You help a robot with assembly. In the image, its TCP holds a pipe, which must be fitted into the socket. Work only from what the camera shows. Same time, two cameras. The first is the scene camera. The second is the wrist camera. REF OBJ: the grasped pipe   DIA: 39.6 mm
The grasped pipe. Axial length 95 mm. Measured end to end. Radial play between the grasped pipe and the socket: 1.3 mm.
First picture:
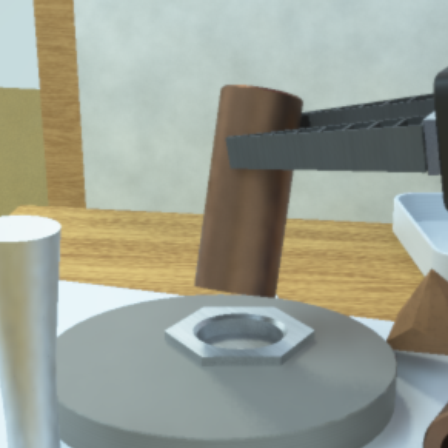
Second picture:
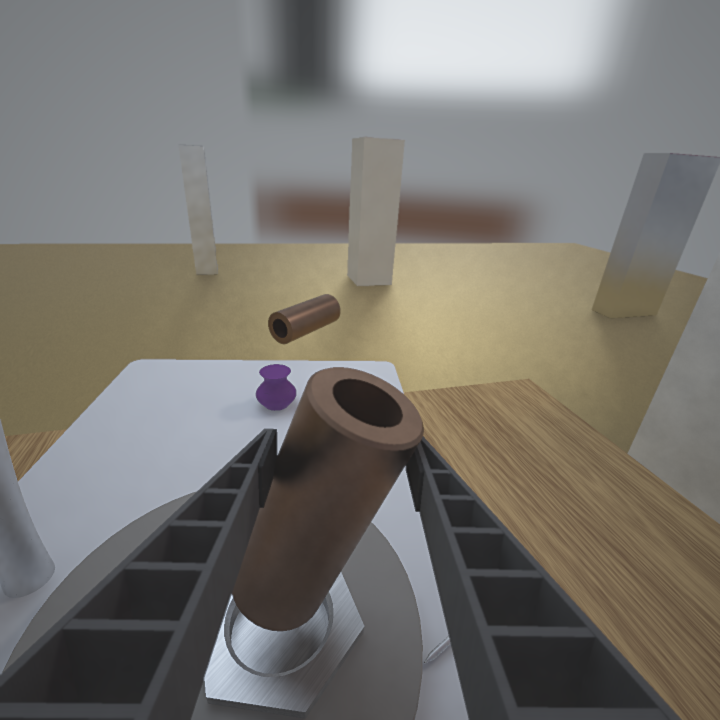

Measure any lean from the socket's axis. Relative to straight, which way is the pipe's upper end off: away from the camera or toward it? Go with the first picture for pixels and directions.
Its upper end is off away from the camera.
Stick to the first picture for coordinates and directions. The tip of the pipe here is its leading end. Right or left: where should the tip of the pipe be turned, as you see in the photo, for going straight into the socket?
right
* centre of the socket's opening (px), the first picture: [240, 330]
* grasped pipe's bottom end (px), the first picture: [235, 291]
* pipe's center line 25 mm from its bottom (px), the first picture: [242, 240]
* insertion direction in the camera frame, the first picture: [-0.04, 0.91, 0.41]
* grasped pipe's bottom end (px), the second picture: [278, 579]
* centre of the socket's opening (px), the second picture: [280, 614]
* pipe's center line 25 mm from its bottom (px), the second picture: [297, 541]
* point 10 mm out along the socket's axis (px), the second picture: [279, 600]
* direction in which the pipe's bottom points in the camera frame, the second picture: [-0.38, 0.82, 0.43]
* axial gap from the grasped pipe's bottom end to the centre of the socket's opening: 20.0 mm
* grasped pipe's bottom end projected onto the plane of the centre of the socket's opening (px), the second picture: [280, 608]
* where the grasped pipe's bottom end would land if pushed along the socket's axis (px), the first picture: [235, 329]
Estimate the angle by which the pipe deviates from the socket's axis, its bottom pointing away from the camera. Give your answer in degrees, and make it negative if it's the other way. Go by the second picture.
5
